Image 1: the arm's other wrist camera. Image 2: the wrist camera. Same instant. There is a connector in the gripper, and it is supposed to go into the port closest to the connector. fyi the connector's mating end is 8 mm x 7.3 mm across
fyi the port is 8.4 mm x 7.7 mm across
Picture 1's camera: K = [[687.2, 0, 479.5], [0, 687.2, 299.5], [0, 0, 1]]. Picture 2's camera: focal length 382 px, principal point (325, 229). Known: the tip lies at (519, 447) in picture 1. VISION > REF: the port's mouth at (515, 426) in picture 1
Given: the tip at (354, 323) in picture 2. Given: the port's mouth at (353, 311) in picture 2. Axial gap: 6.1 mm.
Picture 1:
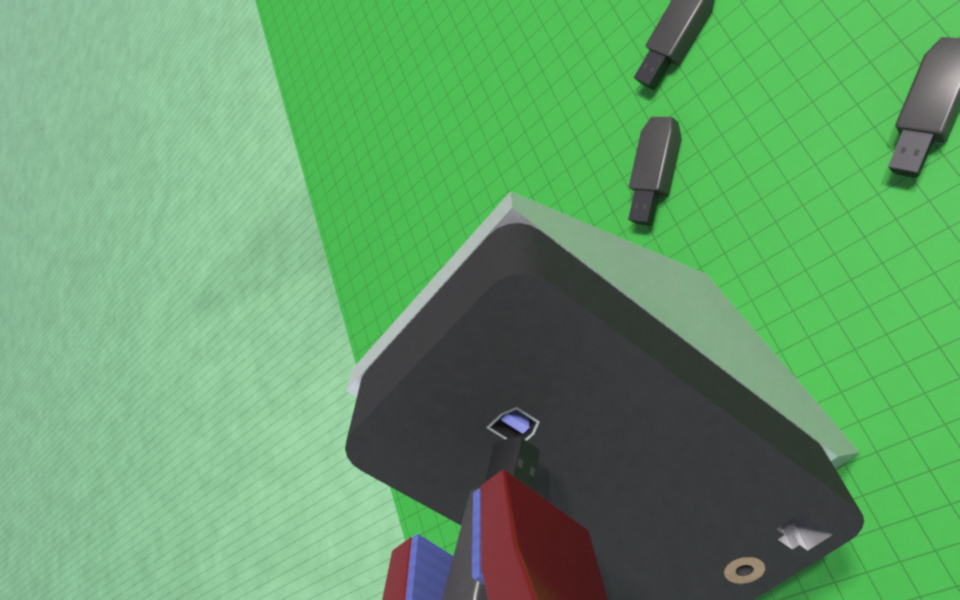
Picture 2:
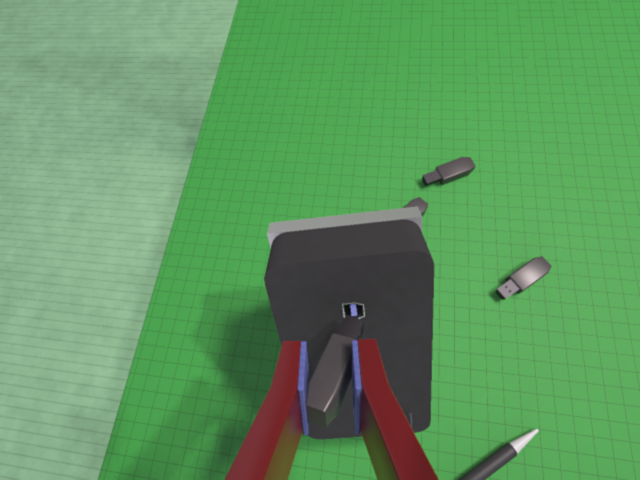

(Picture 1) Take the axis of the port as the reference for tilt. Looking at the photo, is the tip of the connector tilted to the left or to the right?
To the right.
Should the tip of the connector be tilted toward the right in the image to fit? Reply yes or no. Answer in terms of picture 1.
no
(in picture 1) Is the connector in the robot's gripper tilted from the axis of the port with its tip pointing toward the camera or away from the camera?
Toward
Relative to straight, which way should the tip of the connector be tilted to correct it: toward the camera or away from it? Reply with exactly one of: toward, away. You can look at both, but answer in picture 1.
away
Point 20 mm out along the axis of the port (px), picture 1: (519, 495)
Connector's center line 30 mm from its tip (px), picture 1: (488, 588)
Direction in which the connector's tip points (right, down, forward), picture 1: [0.23, -0.73, 0.64]
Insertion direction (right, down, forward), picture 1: [0.00, -0.52, 0.85]
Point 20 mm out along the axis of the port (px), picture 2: (357, 350)
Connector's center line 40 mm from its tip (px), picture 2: (315, 416)
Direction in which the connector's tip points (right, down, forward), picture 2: [0.36, -0.53, 0.76]
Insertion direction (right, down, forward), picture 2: [0.00, -0.52, 0.85]
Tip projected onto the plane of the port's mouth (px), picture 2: (353, 312)
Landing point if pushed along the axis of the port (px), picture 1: (517, 427)
